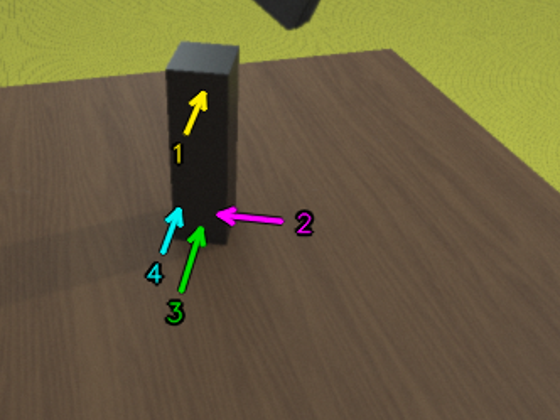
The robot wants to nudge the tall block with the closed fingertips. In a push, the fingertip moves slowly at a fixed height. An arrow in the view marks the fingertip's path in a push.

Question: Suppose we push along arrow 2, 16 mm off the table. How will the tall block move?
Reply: It slides, and turns clockwise by about 30° (seen from above).
